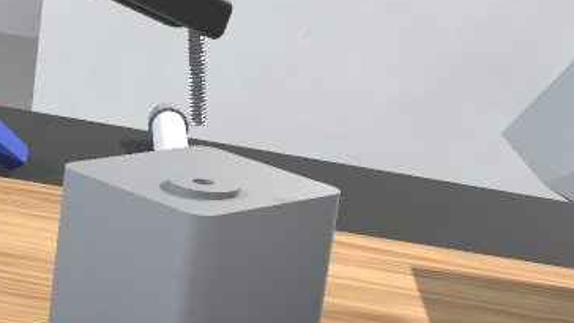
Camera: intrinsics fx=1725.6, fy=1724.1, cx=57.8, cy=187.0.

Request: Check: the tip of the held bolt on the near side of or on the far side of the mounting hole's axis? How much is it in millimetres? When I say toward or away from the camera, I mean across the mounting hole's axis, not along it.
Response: Near side, 3 mm
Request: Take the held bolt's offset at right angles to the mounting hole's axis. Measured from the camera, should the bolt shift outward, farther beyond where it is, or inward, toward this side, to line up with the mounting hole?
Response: Outward
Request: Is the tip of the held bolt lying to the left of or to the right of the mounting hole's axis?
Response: Left
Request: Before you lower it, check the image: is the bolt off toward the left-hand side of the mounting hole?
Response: Yes
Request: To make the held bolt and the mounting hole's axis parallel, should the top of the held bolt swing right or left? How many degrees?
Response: Right, 8.0 degrees
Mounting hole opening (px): (203, 181)
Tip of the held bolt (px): (198, 123)
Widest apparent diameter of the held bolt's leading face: 17 px
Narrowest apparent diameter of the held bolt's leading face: 4 px
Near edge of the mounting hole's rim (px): (203, 184)
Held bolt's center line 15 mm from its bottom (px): (196, 57)
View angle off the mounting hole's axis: 75.6 degrees
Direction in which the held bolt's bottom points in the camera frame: [0.04, 0.96, 0.26]
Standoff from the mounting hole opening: 14 mm
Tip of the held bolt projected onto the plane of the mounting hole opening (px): (190, 183)
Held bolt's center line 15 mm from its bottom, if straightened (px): (206, 57)
